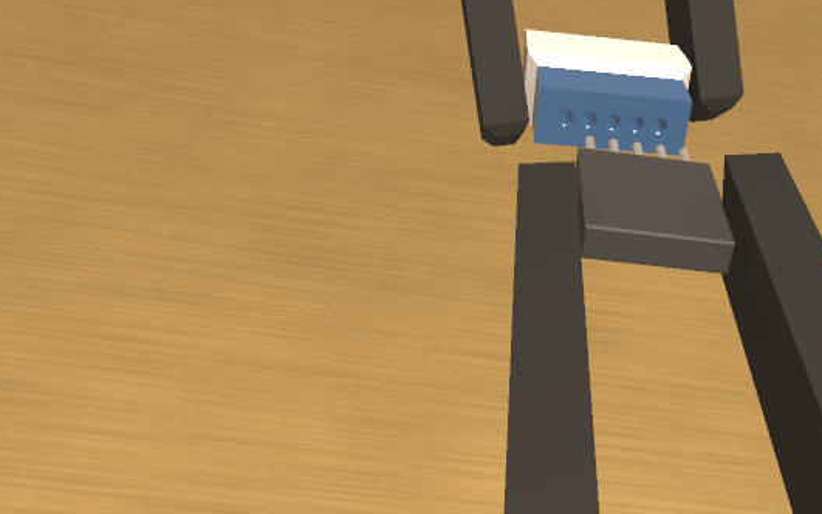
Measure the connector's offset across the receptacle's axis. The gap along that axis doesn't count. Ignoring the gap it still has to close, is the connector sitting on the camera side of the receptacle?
No

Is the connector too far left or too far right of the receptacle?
right

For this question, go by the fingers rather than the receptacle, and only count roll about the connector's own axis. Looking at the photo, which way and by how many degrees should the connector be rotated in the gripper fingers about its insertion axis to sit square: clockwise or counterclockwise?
counterclockwise, 10°

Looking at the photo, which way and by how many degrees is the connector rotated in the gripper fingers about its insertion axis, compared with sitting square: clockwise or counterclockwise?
clockwise, 10°

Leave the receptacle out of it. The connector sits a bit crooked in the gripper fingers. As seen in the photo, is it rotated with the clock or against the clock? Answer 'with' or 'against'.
with

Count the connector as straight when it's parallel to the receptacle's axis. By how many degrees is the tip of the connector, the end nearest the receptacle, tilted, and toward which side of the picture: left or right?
2° to the right

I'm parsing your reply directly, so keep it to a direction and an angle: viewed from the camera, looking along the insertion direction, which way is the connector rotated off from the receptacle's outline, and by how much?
clockwise 2°
